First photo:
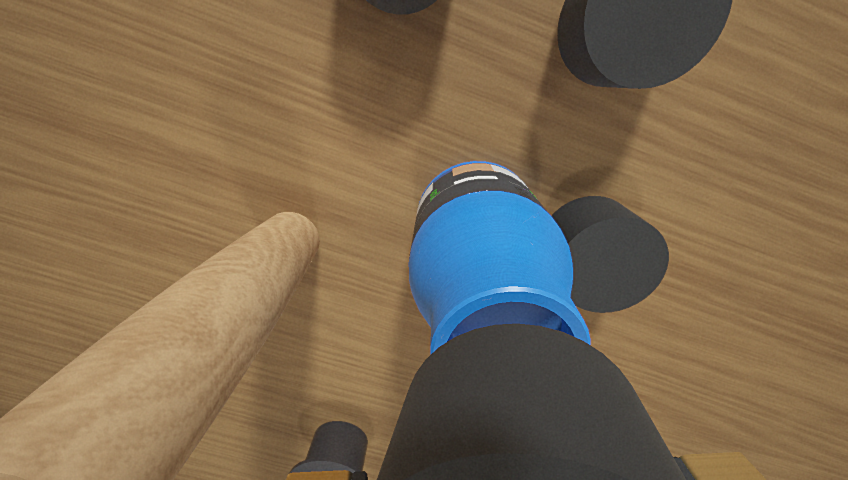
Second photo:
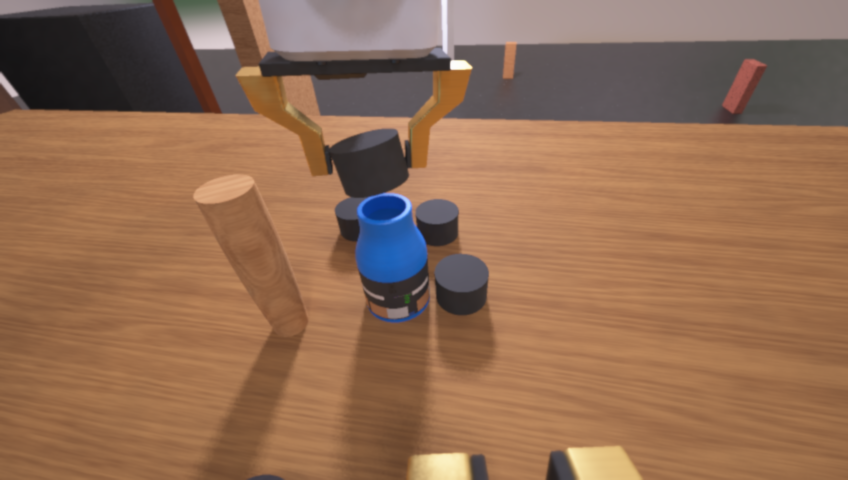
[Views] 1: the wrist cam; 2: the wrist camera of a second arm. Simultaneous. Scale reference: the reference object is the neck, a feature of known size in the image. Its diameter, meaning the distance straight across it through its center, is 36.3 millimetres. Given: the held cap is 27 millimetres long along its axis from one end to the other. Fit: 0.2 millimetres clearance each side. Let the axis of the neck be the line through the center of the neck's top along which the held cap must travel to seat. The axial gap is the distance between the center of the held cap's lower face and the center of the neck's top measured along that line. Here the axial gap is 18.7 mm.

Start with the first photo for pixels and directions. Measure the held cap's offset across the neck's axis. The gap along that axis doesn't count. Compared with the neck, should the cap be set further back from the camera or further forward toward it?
Further back

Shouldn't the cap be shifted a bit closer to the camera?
No

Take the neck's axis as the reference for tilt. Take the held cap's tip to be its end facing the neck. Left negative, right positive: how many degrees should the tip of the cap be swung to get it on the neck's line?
-6°

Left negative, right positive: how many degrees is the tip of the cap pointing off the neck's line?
6°

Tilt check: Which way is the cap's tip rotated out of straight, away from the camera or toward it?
The tip is rotated 11° away from the camera.
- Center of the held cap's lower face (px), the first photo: (517, 428)
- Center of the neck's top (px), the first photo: (509, 357)
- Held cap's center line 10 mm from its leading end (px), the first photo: (521, 476)
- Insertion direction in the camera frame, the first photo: [0.04, -0.40, 0.91]
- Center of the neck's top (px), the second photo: (384, 207)
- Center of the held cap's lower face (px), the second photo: (377, 182)
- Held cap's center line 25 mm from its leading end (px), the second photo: (364, 143)
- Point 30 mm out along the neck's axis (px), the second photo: (377, 166)
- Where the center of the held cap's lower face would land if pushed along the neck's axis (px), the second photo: (381, 207)
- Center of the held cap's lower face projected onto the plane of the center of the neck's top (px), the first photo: (501, 356)
